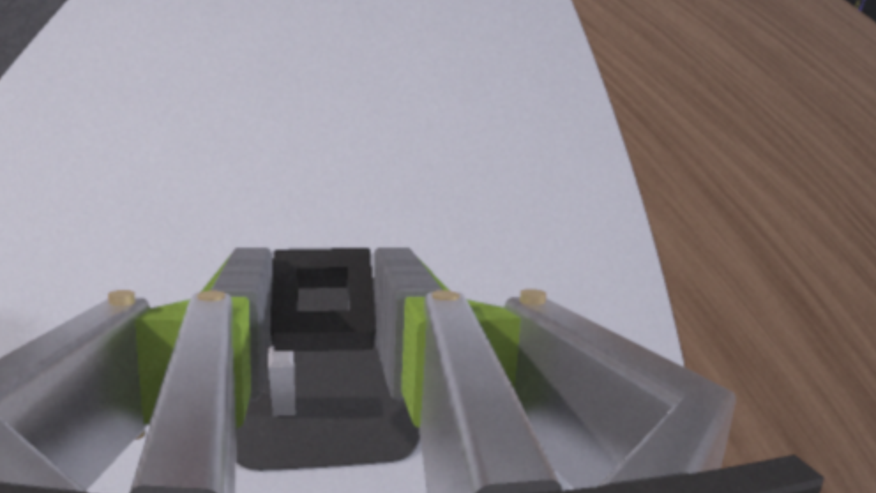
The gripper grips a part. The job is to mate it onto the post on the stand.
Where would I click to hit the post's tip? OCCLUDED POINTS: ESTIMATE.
[280, 354]

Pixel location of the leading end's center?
[323, 309]

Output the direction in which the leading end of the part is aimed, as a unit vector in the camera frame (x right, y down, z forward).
[0.03, 0.64, 0.76]

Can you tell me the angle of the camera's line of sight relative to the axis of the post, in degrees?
33

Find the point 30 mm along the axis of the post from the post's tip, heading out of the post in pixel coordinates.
[276, 282]

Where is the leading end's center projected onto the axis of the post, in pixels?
[278, 312]

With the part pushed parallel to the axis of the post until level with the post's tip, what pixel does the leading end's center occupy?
[321, 351]

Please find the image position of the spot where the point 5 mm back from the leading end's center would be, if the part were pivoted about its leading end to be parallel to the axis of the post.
[323, 296]

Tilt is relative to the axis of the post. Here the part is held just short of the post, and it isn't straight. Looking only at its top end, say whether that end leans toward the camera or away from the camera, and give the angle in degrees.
Toward the camera, 4°

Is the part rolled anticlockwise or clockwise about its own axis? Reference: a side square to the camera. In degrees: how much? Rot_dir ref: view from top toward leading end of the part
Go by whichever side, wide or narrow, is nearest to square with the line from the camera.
1° clockwise

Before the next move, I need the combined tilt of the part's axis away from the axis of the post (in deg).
5
